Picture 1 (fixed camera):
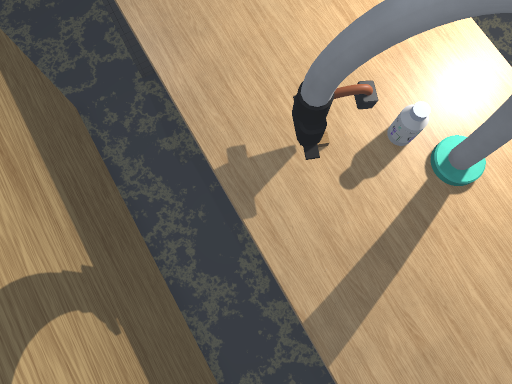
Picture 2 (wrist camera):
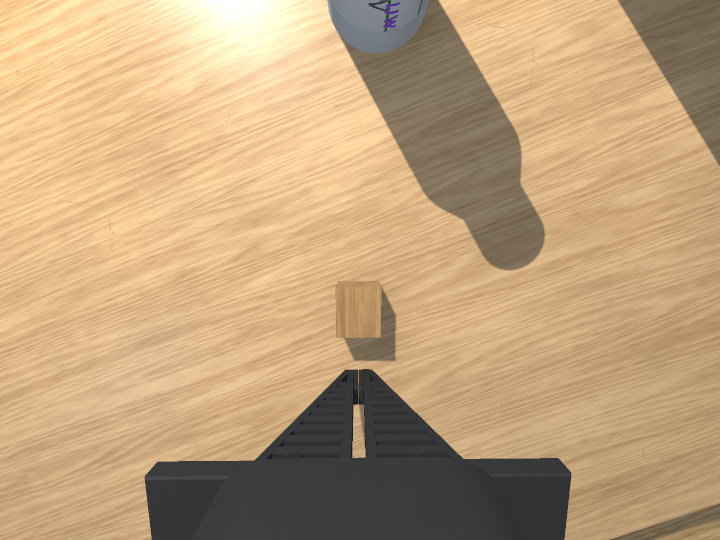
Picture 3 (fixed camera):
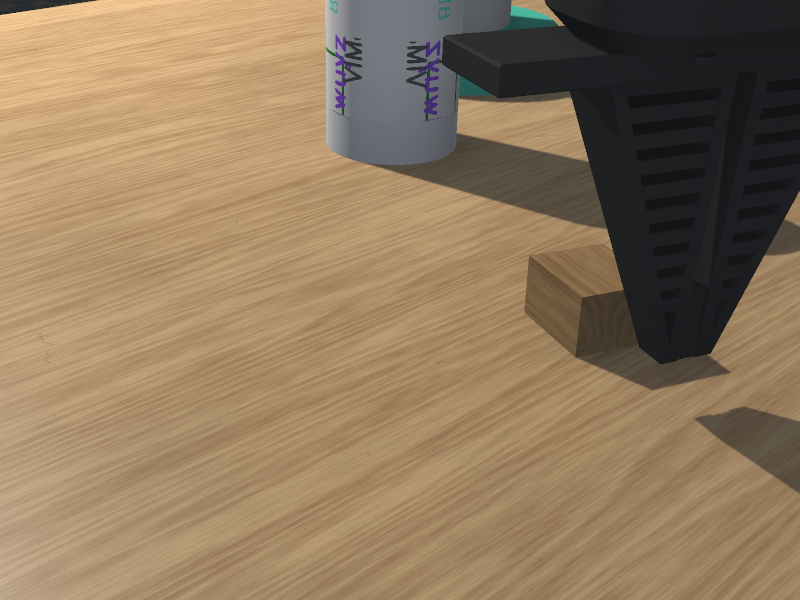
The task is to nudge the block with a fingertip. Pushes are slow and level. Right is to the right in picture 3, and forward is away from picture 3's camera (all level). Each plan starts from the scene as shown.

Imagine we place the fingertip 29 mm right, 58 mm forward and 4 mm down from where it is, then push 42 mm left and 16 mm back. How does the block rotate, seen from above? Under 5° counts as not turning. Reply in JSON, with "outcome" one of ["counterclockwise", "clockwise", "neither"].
{"outcome": "counterclockwise"}

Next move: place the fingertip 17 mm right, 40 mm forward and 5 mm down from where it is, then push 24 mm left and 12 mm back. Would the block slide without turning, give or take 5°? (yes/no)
no

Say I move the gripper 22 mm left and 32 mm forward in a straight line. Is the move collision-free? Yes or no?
No

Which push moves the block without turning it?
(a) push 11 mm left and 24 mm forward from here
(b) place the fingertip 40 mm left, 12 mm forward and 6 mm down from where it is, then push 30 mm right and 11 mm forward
(a)

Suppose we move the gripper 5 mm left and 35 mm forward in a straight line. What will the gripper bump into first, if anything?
The block
